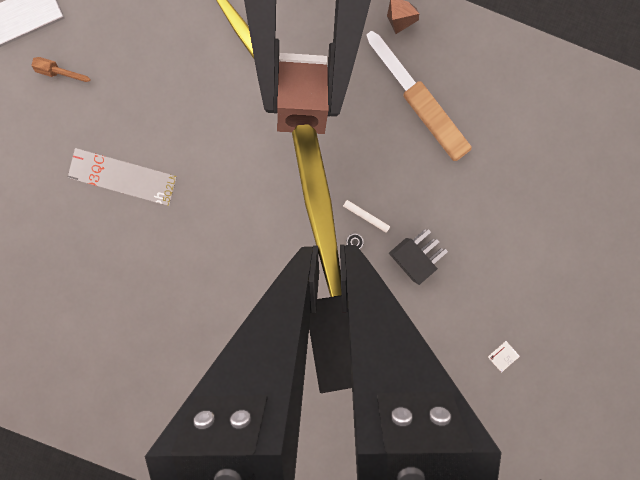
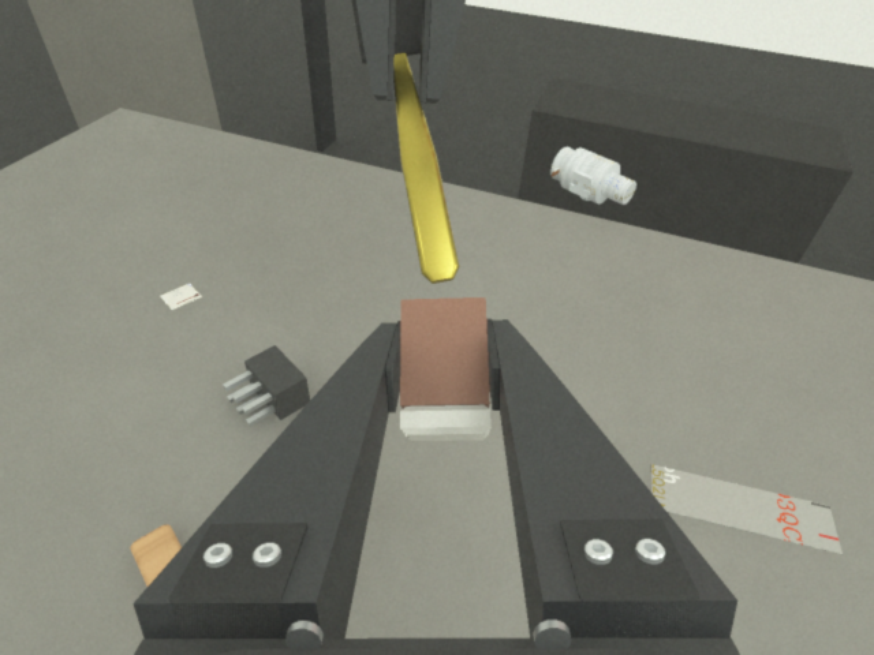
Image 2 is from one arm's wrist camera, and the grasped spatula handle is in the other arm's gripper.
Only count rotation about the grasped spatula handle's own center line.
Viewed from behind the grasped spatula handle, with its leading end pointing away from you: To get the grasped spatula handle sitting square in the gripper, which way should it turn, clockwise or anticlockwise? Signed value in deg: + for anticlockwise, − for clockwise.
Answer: 9
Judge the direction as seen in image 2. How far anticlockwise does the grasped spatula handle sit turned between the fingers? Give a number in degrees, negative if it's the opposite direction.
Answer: 9
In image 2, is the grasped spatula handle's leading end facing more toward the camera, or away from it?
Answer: Toward
